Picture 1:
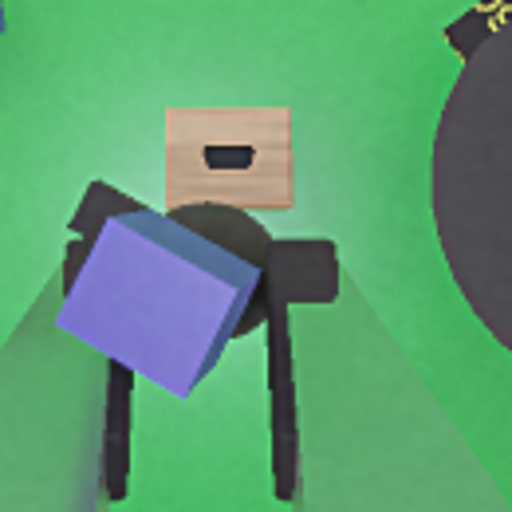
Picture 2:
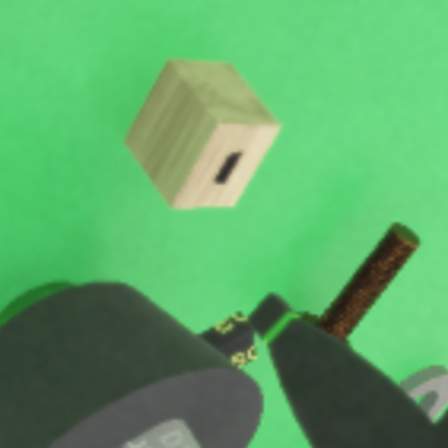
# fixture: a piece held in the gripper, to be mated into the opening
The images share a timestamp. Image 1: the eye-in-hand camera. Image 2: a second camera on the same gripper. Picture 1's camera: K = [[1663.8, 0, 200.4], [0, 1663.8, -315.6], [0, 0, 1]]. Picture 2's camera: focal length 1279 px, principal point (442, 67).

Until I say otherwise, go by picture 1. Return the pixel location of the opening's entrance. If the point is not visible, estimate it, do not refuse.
(228, 157)

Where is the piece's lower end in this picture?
(241, 253)

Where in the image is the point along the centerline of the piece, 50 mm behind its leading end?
(188, 283)

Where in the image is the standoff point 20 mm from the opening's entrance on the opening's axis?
(231, 151)

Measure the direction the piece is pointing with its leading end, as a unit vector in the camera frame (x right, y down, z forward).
[0.12, 0.27, 0.95]

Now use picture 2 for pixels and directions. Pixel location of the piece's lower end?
(260, 306)

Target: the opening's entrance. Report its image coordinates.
(227, 168)

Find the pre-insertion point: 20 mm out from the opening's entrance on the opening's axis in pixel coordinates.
(292, 253)

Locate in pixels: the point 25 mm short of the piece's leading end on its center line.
(362, 426)

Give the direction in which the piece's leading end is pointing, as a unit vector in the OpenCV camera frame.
[-0.62, -0.52, 0.59]

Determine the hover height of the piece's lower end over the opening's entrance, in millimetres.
28.9 mm

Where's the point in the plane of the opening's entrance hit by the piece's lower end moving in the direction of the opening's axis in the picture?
(165, 173)

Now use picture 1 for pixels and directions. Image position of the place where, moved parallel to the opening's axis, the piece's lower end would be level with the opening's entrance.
(236, 250)

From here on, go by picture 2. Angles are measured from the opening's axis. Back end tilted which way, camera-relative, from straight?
Toward the camera.

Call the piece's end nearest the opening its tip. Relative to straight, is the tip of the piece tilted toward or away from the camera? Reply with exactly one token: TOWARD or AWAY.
AWAY

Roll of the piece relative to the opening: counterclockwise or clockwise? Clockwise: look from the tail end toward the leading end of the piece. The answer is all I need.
Clockwise

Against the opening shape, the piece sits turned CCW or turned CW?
CW

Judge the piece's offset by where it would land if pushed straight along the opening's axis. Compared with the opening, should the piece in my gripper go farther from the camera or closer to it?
It should go farther from the camera.

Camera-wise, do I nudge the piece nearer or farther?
farther

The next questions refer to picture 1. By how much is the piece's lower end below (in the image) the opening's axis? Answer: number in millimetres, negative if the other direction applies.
12.1

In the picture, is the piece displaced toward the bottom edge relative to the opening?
Yes
